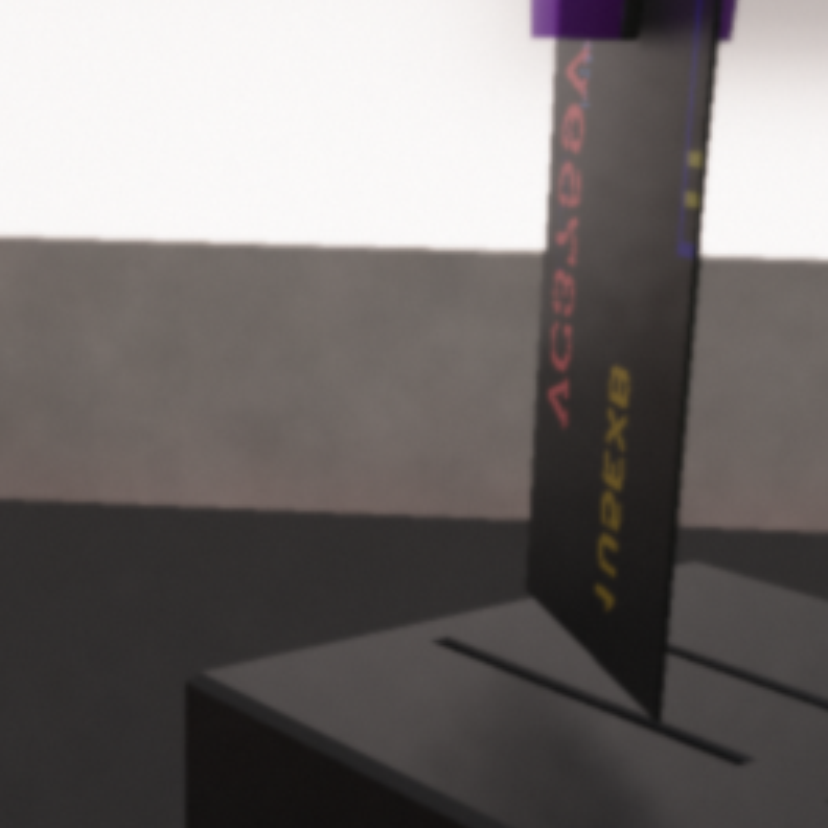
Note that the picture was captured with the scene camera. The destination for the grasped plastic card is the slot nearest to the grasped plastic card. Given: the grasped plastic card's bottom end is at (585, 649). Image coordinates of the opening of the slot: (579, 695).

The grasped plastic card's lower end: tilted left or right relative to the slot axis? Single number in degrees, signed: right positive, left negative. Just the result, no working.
+1
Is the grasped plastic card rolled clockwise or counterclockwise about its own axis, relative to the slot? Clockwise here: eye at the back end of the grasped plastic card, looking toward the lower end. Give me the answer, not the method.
clockwise
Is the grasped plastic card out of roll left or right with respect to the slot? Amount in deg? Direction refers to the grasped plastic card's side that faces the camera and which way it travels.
28° left
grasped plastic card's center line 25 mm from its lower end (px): (598, 464)
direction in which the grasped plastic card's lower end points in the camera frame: [0.01, 0.93, 0.36]
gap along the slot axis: 0.7 cm
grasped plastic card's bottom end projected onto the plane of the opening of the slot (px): (581, 699)
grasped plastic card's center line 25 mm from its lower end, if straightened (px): (603, 464)
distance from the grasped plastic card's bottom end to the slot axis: 0.2 cm
